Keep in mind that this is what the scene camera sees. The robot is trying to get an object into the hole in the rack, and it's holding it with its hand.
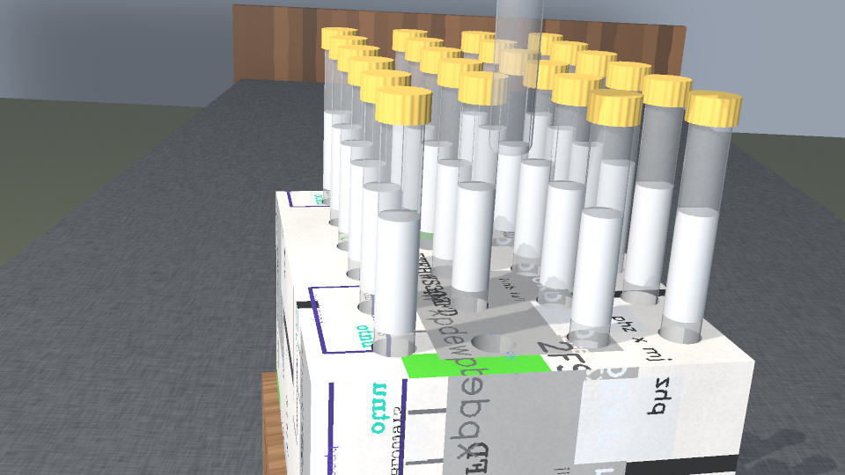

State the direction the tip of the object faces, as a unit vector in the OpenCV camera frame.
[-0.02, 0.87, 0.50]

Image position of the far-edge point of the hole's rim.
(494, 333)

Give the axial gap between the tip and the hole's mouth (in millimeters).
43.9 mm

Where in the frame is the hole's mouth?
(493, 343)

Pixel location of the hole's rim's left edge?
(471, 341)

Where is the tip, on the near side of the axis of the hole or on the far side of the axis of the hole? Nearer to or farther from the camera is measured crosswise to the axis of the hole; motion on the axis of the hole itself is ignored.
Far side

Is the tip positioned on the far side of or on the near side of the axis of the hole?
Far side

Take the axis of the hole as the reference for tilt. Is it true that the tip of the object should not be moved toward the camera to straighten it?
No

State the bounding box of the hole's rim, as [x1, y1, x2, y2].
[471, 333, 515, 352]

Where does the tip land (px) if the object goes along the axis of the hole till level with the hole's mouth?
(495, 341)

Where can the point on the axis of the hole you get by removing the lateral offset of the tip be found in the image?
(508, 148)

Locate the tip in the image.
(510, 147)

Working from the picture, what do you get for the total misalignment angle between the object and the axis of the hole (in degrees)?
12°
